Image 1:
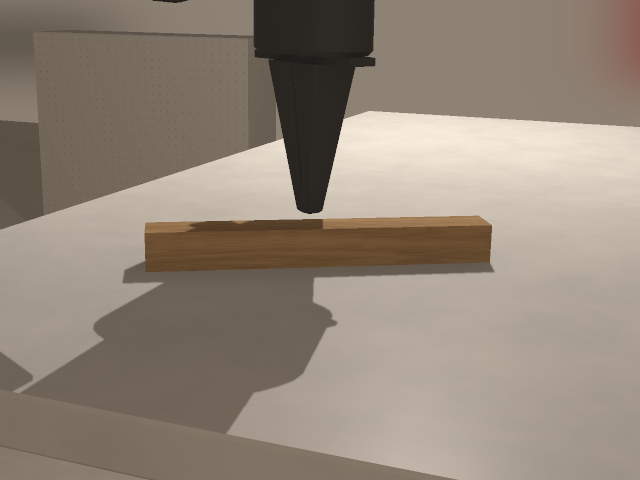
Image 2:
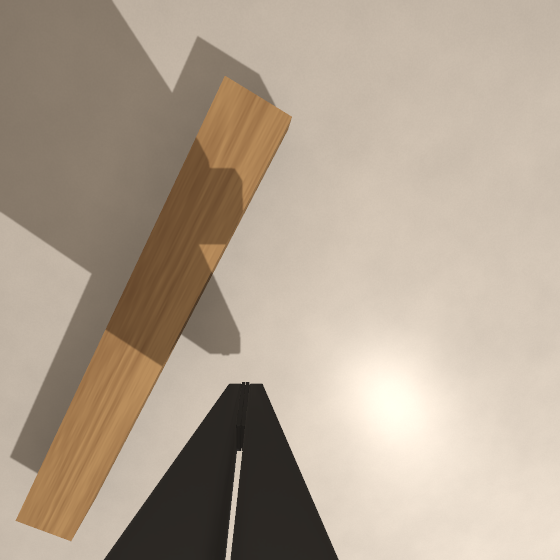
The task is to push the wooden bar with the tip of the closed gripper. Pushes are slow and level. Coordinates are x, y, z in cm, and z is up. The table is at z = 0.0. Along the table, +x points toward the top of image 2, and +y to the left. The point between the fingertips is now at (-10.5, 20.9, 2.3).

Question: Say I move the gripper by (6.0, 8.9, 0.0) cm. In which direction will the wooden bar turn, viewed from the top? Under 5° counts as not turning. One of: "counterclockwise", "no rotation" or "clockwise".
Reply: counterclockwise

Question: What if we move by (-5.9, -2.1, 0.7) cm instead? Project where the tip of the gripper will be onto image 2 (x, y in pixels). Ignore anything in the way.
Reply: (288, 500)

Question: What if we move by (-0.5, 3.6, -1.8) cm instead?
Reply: (182, 384)

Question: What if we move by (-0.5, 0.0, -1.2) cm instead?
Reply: (247, 388)
